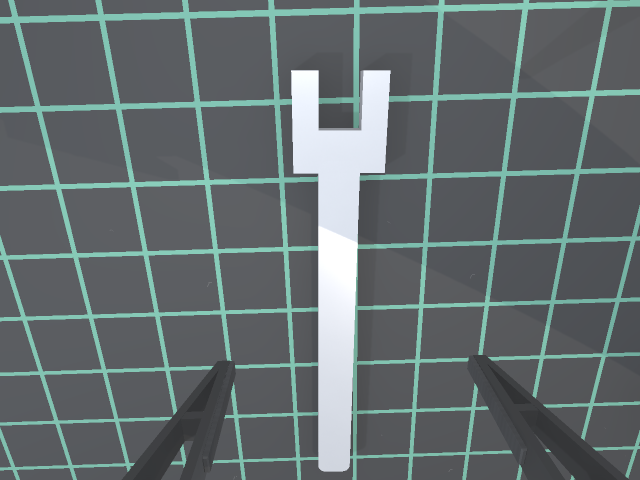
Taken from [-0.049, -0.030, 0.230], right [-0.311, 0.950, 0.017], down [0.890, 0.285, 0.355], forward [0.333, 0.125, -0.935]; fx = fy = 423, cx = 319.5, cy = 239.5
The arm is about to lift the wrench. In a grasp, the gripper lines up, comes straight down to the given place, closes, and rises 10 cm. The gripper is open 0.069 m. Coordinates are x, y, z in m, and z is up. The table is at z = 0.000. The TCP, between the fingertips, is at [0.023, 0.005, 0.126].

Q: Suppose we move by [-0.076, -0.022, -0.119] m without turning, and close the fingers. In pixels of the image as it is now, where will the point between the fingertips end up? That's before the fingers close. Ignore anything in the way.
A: [340, 79]

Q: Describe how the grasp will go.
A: It swings in the fingers, since they grip too far from its center of mass.

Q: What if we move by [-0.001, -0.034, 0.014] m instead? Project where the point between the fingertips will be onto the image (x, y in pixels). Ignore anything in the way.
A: [233, 363]

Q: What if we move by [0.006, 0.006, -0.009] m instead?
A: [359, 366]

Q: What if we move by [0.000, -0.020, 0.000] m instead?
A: [288, 347]

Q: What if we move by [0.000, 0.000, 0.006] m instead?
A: [353, 378]
